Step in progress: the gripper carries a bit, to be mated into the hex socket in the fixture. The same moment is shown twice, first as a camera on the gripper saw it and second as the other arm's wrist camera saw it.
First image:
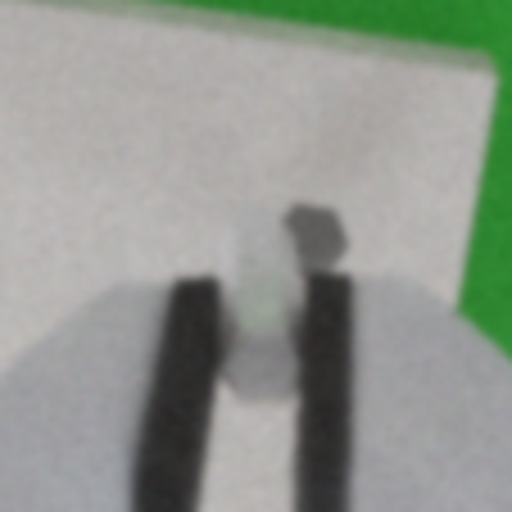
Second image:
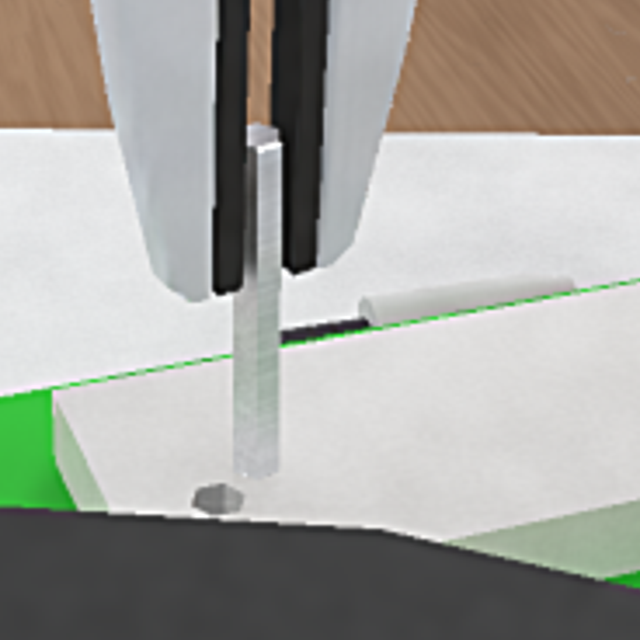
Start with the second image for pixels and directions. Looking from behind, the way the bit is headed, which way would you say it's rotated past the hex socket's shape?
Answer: Counterclockwise.
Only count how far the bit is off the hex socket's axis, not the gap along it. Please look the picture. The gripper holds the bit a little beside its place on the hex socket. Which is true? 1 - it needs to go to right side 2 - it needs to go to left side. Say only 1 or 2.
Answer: 2
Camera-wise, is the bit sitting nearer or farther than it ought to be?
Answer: farther
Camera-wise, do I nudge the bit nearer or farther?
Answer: nearer
